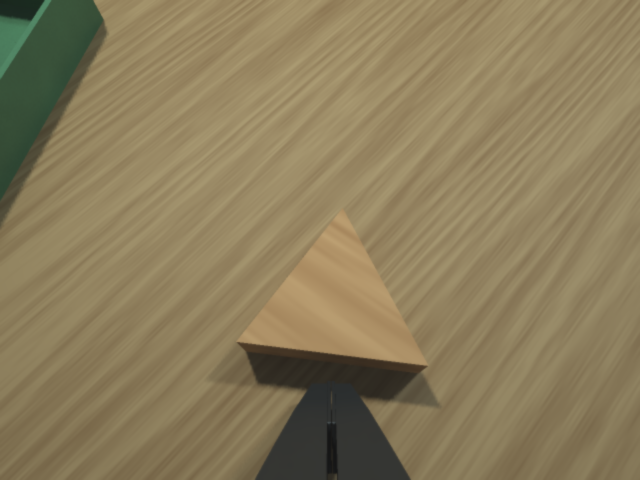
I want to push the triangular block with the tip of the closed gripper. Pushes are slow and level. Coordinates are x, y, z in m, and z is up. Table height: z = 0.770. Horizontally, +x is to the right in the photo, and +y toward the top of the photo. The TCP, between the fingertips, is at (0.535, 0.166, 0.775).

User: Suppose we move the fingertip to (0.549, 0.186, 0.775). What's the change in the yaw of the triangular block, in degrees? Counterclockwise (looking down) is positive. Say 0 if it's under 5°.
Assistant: 26

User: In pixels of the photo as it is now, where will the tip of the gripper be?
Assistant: (372, 341)

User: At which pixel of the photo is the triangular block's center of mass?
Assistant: (334, 307)
